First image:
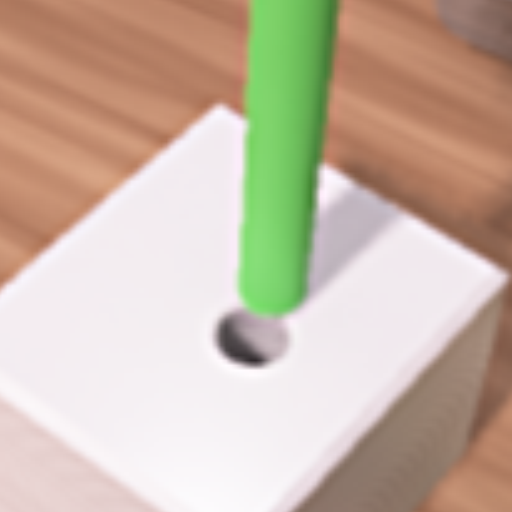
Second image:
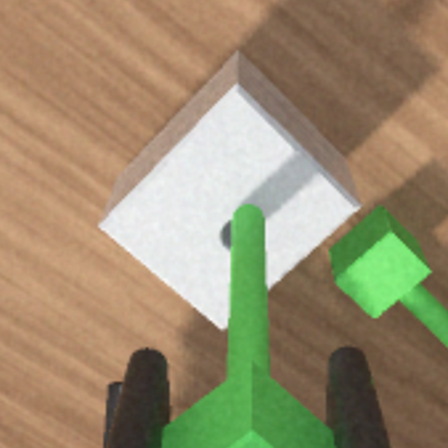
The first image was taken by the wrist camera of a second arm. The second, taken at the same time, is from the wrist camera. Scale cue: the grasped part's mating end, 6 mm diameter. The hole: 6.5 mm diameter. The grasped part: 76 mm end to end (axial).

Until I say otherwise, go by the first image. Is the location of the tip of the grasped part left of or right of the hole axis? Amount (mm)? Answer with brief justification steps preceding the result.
Tip at (271, 293), hole at (253, 333)
Gap along the axis ≈ 0.3 mm
Pushed straight in, it lands at (271, 295)
Its miss has a component of 15.1 px right
Scale that way ≈ 11.86 px/mm
Offset = 15.1 / 11.86 = 1.3 mm
=> right, 1.3 mm
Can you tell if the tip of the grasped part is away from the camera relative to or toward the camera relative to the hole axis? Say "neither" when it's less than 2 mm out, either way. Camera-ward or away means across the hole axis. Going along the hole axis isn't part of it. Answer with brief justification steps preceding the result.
The first image: tip at (271, 293), hole at (253, 333)
The second image: tip at (248, 217), hole at (238, 236)
Let g be the gap along the axis, d the offset away from the first image's camera, and s the offset to the right in the first image
s ≈ 1.3 mm
In the first image it looks 3.5 mm out along the axis: 0.62 g + 0.79 d - 0.01 s = 3.5
In the second image it looks -3.6 mm out along the axis: 0.4 g - 0.91 d + 0.13 s = -3.6
Solving: g = 0.2 mm, d = 4.3 mm
=> away
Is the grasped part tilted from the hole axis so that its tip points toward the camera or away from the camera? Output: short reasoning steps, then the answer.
If it were straight, the grasped part would be seen about 40° from end-on
It's seen about 36° from end-on
Its tail end leans 40 - 36 = 4° toward the camera, so its tip points away from the camera
=> away
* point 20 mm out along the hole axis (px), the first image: (263, 166)
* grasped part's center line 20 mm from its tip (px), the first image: (284, 136)
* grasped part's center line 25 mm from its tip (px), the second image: (248, 283)
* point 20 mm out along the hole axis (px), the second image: (237, 283)
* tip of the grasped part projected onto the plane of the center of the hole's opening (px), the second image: (248, 216)
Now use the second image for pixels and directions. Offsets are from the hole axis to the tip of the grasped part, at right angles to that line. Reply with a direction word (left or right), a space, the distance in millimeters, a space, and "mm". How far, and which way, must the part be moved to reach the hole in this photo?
left 1.9 mm
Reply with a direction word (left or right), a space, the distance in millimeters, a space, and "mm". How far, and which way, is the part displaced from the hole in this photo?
right 1.9 mm
